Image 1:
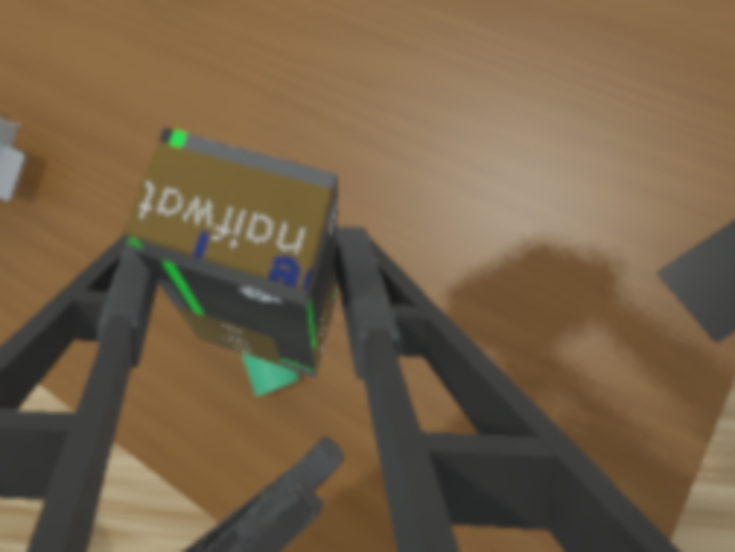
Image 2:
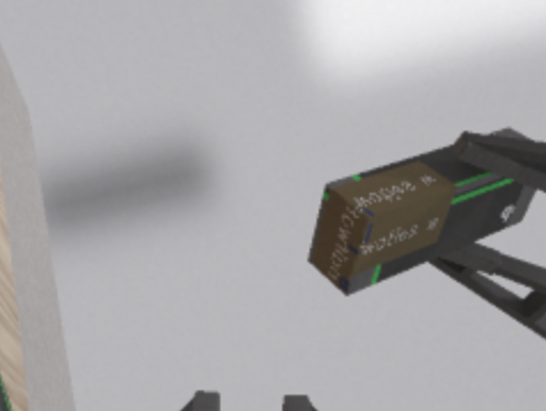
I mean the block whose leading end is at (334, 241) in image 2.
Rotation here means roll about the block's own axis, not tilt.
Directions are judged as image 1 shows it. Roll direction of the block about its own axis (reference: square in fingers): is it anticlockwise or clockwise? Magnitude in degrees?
Clockwise, 16°
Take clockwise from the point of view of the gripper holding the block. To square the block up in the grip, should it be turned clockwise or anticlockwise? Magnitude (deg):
Anticlockwise, 16°
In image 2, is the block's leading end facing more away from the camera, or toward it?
Toward
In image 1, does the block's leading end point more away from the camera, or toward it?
Away
